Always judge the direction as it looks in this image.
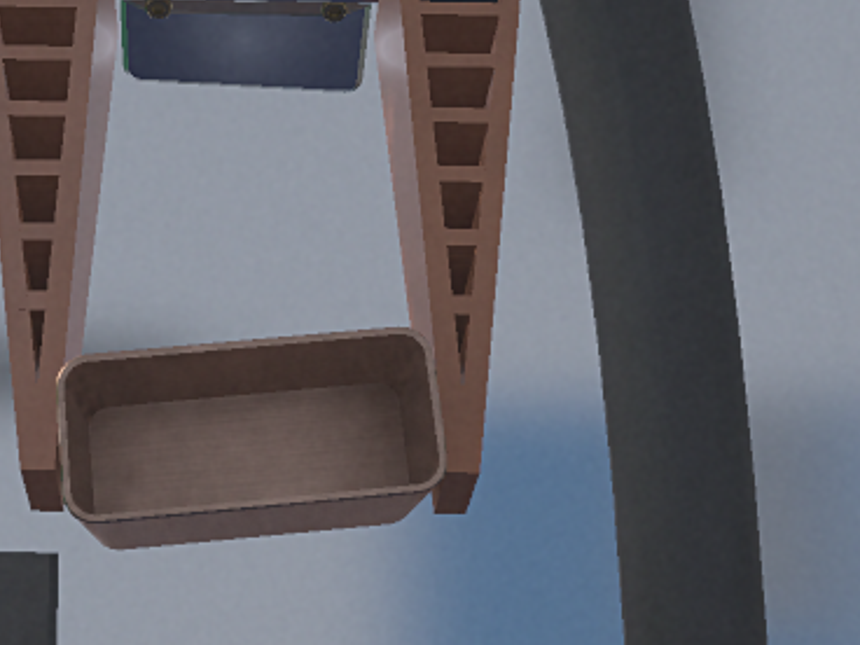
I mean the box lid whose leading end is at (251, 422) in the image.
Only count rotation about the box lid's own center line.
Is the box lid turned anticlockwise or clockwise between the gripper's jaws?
Anticlockwise
